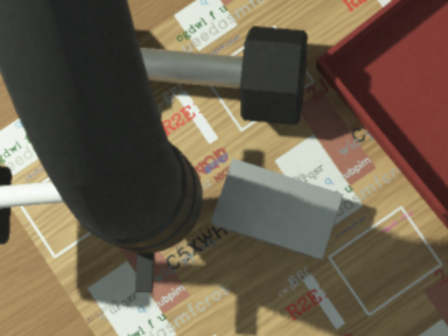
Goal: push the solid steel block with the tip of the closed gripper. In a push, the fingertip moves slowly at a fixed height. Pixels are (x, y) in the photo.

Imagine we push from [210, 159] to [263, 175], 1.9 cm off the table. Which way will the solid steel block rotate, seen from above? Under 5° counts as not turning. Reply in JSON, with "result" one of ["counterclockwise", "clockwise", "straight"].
{"result": "clockwise"}
